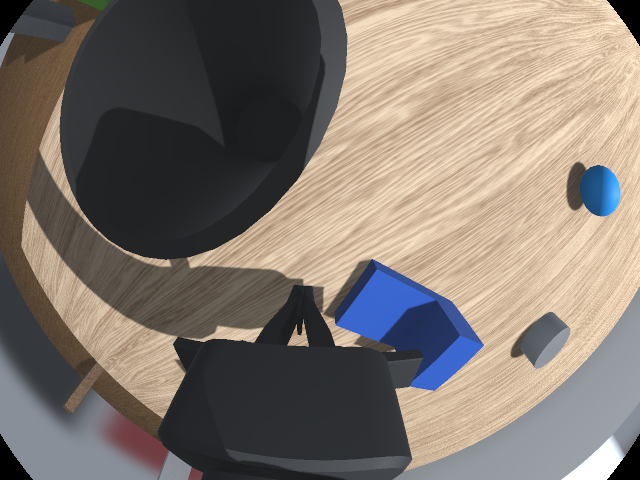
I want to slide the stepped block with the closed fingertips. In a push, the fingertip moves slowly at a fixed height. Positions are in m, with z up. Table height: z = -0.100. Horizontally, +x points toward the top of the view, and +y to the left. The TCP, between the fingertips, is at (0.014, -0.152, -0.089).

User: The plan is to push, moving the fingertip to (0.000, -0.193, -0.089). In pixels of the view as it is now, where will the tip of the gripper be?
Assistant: (367, 312)

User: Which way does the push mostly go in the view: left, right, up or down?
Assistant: right

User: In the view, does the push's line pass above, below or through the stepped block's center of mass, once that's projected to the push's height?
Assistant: Through it

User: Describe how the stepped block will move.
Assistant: It slides along with almost no turn.

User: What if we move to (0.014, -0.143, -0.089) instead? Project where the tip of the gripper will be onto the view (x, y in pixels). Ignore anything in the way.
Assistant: (287, 294)

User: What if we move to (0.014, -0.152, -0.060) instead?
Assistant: (298, 326)
